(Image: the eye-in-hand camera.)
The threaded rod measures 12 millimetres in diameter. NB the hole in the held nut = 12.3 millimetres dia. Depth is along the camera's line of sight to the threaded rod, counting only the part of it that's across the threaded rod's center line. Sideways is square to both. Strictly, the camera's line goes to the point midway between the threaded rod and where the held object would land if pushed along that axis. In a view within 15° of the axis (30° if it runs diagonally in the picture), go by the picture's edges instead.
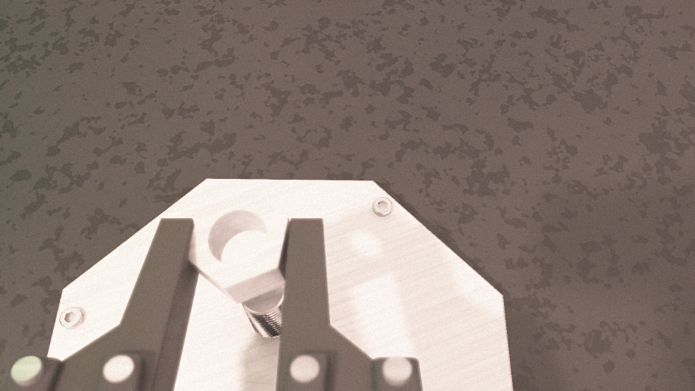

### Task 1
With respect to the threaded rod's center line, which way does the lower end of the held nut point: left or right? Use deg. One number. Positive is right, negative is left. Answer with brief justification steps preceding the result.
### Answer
Lower end at (249, 256)
10 mm back along its center line: (237, 237)
If it were straight, that would be at (242, 237)
The difference has a component of 4.4 px left
At about 4.97 px/mm, that's 4.4 / 4.97 = 0.9 mm
Its upper end leans asin(0.9 / 10) = 5° that way, so its lower end points right
=> 5
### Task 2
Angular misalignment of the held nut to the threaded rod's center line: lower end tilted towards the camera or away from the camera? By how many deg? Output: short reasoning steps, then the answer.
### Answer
If it were straight, the held nut would be seen about 24° from end-on
It's seen about 27° from end-on
Its upper end leans 27 - 24 = 3° away from the camera, so its lower end points towards the camera
=> Towards, 3 degrees
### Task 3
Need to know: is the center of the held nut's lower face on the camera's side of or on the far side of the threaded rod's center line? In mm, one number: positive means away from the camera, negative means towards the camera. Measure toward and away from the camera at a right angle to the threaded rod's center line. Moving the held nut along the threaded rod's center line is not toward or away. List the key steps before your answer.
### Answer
Lower end at (249, 256), threaded rod at (261, 291)
Gap along the axis ≈ 23.1 mm
Pushed straight on, it lands at (261, 291)
Its miss has a component of 0.0 px towards the camera
Scale that way ≈ 3.75 px/mm
Offset = 0.0 / 3.75 = 0.0 mm
=> 0.0
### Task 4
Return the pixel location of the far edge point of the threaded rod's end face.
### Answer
(254, 271)
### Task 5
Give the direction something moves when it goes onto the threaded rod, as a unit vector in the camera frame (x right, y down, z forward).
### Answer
[0.00, 0.47, 0.89]
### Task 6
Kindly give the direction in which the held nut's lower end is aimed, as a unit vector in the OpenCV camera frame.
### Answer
[0.10, 0.47, 0.88]
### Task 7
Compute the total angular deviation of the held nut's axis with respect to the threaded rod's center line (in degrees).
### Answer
6 degrees
